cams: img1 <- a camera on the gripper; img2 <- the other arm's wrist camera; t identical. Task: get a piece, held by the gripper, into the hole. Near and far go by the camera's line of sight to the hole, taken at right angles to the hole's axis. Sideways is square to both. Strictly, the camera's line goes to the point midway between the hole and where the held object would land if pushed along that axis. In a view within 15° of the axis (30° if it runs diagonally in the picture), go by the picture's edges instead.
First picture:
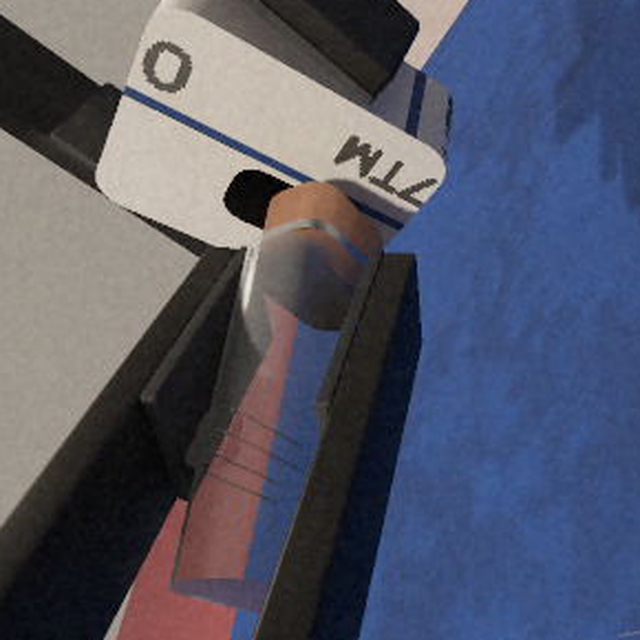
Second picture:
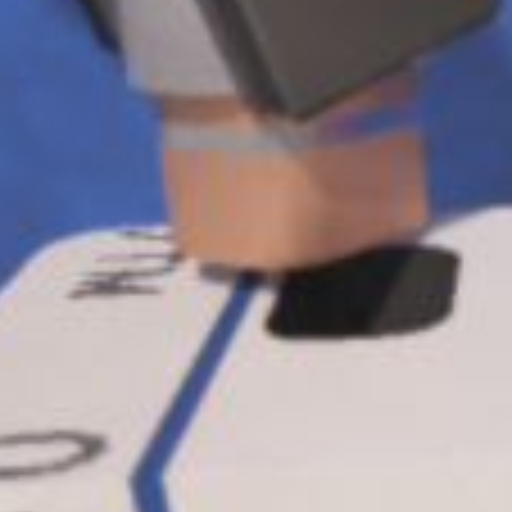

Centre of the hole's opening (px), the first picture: [285, 212]
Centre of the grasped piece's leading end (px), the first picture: [328, 221]
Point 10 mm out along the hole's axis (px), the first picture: [270, 257]
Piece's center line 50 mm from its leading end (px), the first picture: [278, 535]
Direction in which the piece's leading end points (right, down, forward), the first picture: [-0.02, -0.83, 0.55]
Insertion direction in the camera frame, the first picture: [0.03, -0.78, 0.62]
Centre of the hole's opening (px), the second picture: [367, 289]
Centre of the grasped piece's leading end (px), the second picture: [306, 236]
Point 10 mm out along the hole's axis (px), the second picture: [347, 149]
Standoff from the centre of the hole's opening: 2 mm
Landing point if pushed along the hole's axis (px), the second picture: [310, 264]
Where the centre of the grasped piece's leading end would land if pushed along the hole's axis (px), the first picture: [331, 211]
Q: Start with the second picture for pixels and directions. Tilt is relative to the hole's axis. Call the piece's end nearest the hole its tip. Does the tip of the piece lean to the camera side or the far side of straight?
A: It leans to the camera side, by 4.6°.
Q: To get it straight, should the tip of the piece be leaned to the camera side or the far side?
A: Lean it 4.6° to the far side.
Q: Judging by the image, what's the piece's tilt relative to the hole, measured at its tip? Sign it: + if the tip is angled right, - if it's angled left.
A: -3.1°
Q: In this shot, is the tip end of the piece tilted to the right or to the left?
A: It's tilted to the left.
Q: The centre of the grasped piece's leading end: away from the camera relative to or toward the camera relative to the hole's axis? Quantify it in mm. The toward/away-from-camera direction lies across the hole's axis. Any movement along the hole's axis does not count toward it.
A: Away, 7 mm
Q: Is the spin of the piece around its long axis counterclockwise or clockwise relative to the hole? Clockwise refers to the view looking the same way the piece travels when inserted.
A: Clockwise
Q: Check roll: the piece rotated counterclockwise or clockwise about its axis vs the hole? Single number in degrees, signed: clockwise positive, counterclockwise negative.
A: 29.4
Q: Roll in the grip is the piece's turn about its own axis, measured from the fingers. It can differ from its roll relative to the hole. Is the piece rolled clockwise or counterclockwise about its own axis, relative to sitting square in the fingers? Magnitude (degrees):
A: Counterclockwise, 24.8°
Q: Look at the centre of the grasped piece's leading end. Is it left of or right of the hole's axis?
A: Left
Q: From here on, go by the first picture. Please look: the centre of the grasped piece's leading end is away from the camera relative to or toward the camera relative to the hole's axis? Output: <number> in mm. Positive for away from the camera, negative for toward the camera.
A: -3
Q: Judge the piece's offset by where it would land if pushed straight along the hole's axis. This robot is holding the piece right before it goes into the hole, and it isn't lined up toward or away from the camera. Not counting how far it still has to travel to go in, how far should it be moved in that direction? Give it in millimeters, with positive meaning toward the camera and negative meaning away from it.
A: -3 mm
